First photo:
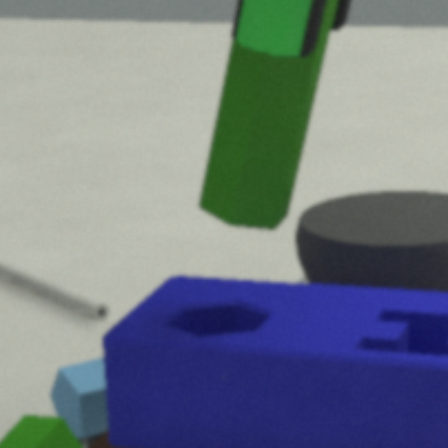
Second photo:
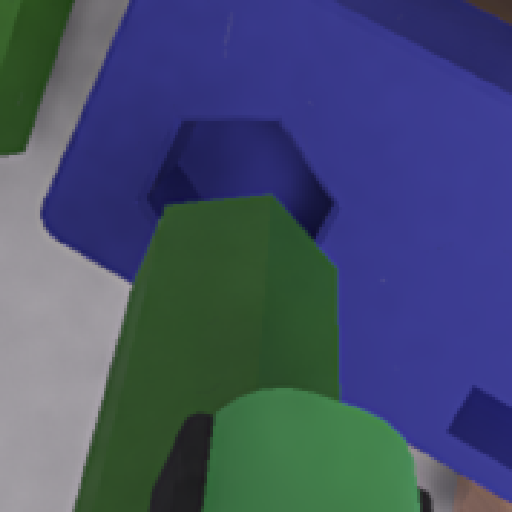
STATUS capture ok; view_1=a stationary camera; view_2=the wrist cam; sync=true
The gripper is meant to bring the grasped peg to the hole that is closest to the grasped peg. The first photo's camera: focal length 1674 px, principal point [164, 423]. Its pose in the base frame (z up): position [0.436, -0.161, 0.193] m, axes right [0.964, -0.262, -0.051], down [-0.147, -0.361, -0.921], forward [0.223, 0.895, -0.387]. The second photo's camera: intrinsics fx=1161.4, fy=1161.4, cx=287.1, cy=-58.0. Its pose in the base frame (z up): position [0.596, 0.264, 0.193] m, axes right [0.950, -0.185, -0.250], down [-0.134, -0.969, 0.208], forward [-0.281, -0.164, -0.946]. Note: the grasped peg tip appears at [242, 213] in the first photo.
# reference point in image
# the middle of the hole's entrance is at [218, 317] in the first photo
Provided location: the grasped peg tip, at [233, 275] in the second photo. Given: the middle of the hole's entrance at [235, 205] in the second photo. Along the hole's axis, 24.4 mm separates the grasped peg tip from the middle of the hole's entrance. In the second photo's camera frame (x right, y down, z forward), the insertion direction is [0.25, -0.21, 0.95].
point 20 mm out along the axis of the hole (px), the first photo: [214, 237]
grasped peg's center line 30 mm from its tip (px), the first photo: [269, 92]
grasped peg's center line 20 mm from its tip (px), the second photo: [218, 403]
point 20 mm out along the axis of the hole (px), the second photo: [184, 279]
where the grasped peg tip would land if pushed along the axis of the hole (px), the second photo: [289, 184]
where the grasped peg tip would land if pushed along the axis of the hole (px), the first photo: [246, 310]
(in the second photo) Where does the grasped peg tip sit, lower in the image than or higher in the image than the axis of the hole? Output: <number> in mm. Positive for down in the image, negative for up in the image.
-3.7
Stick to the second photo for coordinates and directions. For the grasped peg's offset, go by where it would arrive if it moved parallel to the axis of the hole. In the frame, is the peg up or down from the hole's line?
It's up from the line in the frame.
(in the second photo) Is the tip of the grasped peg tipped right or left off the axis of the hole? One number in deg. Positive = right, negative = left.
-13
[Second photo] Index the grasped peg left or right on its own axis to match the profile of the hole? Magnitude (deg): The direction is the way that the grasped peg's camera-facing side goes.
right, 2°
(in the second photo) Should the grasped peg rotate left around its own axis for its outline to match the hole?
no
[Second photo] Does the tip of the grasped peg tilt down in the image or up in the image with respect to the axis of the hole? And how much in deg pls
up, 6°
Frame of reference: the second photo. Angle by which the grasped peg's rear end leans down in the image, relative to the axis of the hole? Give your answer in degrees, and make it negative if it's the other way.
6
